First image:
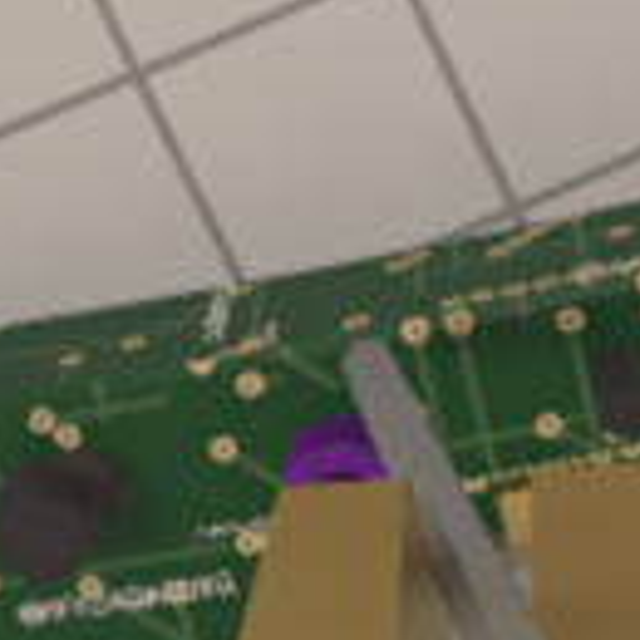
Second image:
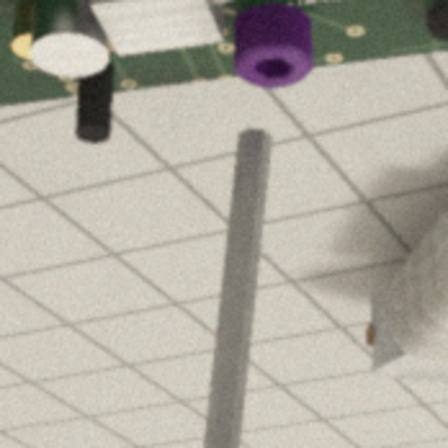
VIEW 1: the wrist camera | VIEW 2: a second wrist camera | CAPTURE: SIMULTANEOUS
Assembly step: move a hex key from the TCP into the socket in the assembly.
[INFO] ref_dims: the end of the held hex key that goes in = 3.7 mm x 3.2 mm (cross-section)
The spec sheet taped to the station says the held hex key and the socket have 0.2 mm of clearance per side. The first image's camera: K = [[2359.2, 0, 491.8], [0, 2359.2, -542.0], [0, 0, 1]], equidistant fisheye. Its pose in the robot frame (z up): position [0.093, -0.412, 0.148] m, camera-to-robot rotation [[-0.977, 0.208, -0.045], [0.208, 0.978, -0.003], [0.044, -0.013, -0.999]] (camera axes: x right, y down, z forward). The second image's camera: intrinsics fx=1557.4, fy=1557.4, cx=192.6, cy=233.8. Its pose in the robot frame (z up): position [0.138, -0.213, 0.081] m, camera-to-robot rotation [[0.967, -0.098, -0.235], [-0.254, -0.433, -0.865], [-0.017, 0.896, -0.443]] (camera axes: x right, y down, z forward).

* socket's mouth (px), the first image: (343, 497)
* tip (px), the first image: (368, 363)
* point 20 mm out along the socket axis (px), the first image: (338, 628)
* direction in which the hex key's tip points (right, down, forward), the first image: [-0.15, 0.17, 0.97]
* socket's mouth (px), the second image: (273, 69)
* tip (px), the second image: (255, 133)
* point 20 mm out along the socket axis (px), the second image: (274, 246)
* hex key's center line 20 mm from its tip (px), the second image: (236, 312)
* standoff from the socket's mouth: 1 mm
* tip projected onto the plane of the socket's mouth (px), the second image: (255, 123)
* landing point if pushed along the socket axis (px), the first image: (368, 356)

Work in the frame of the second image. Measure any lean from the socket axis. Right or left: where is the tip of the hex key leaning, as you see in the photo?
right

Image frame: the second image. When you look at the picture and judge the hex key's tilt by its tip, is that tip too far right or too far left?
The tip is too far right.

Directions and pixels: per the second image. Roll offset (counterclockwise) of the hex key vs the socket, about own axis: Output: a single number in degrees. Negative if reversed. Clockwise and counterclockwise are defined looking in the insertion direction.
-14

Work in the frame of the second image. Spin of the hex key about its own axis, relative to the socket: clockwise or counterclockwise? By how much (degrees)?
14° clockwise

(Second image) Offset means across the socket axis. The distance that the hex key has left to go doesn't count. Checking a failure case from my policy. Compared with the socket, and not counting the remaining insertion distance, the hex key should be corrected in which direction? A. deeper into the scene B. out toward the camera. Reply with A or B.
B

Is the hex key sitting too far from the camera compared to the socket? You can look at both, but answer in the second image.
Yes

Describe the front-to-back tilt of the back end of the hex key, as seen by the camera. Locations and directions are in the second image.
Leaning away from the camera

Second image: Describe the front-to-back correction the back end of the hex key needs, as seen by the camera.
Leaning toward the camera

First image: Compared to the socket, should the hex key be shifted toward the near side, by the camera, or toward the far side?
Toward the far side, 11 mm.

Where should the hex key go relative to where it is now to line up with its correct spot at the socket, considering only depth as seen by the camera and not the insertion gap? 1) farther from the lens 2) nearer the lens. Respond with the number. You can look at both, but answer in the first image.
1
